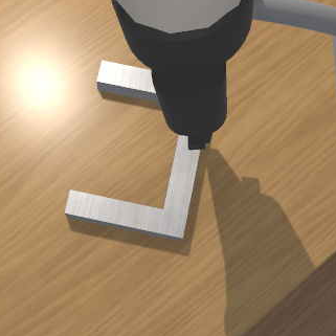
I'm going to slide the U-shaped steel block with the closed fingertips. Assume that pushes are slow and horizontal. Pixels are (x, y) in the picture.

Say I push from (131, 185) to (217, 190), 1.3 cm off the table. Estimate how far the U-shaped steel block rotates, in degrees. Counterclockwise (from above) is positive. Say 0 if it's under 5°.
23
